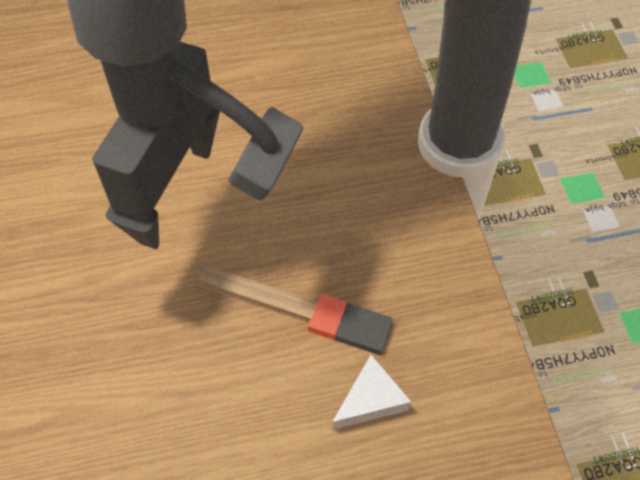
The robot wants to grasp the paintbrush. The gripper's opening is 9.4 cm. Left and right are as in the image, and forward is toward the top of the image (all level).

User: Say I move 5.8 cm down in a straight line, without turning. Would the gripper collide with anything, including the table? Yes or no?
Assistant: No
